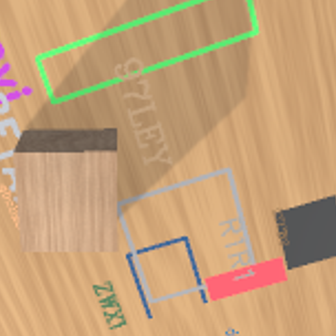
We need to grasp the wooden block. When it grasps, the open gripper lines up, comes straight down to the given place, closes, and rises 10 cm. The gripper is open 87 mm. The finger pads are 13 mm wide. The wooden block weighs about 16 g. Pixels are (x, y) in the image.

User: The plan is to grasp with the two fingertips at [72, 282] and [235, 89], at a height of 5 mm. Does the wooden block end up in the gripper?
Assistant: No.
